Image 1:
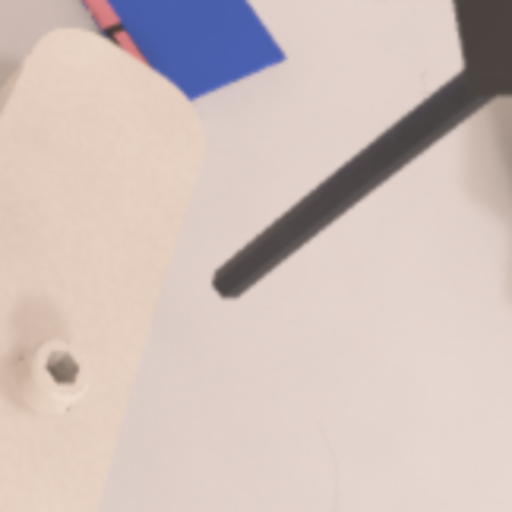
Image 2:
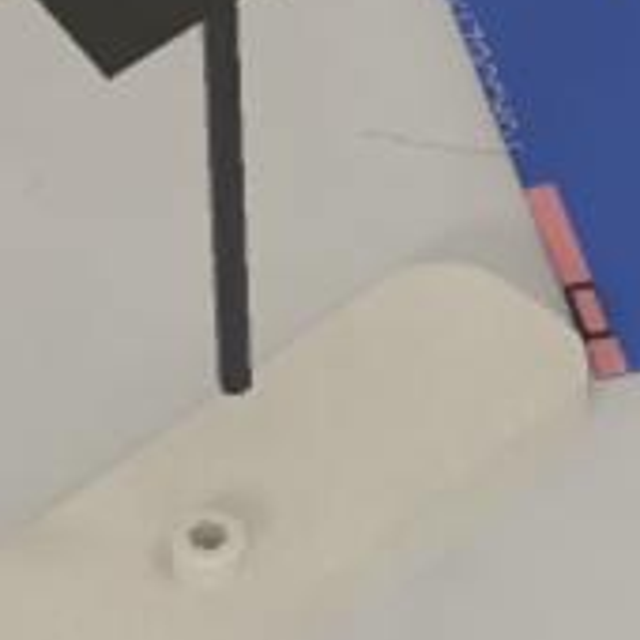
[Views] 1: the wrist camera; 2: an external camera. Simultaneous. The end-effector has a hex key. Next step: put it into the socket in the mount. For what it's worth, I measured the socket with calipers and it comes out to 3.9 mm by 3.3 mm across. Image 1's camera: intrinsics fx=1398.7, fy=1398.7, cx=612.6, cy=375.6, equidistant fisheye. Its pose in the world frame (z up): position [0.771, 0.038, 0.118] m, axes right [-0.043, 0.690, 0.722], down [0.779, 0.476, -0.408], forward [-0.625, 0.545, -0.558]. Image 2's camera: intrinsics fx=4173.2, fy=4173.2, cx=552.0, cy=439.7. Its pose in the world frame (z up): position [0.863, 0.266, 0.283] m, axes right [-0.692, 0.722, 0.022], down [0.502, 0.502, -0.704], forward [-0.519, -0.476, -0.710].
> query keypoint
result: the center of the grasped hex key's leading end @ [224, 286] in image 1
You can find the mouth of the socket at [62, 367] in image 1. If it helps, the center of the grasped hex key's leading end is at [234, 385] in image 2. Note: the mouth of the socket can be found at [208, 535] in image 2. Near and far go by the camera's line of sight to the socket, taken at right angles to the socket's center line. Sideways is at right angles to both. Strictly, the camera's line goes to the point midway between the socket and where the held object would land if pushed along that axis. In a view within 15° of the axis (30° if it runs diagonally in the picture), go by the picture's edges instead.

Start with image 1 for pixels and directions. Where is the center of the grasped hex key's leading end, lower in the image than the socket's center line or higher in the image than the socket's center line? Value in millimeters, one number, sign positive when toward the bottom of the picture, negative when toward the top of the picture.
+4.1

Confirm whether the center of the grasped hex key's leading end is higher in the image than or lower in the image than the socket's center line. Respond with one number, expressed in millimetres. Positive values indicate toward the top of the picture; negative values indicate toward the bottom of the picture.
-4.1

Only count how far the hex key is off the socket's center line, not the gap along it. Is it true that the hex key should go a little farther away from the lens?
No

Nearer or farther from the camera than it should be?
farther
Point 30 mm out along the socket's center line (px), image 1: [235, 211]
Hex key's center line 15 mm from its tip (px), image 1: [330, 199]
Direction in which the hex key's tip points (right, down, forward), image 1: [-0.73, 0.41, 0.56]
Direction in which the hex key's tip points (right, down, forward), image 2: [-0.03, 0.70, 0.71]
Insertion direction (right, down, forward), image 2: [-0.02, 0.70, 0.71]
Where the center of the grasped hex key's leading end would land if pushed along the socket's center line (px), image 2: [242, 561]
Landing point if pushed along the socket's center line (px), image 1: [101, 390]

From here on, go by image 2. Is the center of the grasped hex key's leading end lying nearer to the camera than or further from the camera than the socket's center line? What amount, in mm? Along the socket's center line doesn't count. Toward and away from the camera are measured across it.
3.4 mm nearer

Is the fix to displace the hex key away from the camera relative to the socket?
Yes
